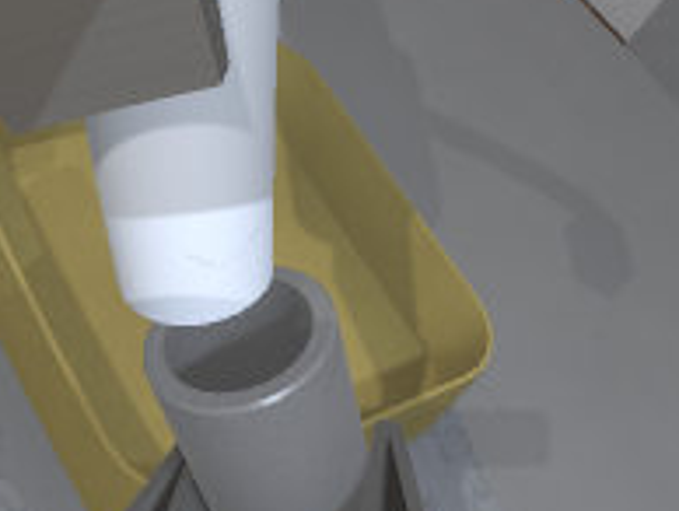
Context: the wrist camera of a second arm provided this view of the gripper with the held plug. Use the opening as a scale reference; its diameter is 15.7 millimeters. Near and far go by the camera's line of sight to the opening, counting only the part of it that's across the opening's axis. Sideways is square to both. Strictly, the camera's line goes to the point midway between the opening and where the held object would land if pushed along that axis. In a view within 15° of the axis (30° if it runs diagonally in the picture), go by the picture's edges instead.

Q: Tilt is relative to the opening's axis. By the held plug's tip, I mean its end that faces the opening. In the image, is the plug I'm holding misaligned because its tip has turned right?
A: No

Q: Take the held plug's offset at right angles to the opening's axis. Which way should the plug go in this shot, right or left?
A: It should go right.

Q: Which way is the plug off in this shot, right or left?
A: It's off to the left.

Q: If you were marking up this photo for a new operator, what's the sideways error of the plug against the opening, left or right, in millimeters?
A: Left, 1.9 mm

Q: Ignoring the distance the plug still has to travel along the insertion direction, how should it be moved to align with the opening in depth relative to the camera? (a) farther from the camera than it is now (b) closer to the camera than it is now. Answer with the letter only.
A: a

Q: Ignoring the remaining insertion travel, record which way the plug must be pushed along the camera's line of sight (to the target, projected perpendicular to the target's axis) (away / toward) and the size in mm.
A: Away, 2.6 mm
